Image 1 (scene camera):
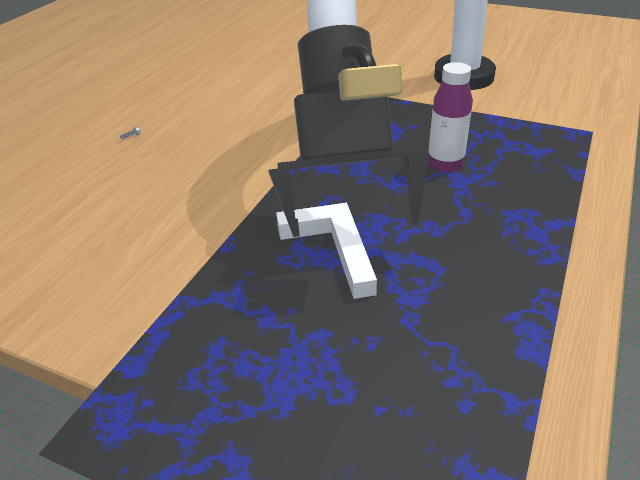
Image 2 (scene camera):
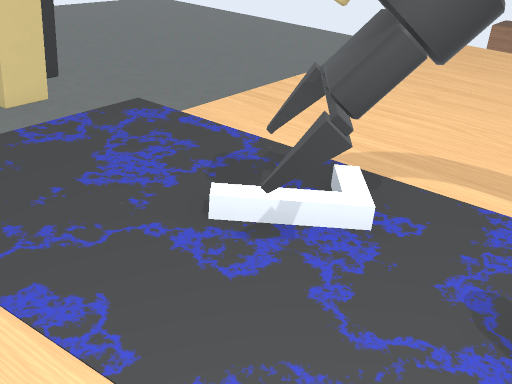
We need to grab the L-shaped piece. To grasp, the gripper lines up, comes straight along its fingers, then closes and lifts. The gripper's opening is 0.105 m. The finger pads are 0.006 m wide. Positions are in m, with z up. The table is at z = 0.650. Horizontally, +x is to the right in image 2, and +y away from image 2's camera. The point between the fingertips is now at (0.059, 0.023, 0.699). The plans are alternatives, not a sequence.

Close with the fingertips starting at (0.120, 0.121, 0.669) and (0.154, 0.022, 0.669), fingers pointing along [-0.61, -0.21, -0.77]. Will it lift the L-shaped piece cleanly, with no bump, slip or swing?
No

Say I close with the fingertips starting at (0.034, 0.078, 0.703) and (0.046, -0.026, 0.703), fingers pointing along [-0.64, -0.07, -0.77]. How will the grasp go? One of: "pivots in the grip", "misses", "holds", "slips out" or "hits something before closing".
misses

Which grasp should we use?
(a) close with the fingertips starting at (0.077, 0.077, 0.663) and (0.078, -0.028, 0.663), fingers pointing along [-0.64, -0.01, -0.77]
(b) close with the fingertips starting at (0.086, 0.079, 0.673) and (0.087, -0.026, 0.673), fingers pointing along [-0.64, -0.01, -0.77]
(a)

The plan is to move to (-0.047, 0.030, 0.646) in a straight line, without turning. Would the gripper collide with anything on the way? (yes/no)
yes

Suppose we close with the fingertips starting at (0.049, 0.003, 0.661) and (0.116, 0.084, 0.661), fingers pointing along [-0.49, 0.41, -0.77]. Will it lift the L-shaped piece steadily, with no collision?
No

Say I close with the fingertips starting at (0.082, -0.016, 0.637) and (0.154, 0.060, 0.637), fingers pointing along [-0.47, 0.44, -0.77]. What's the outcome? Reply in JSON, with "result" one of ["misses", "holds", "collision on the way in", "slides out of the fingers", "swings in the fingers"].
{"result": "collision on the way in"}
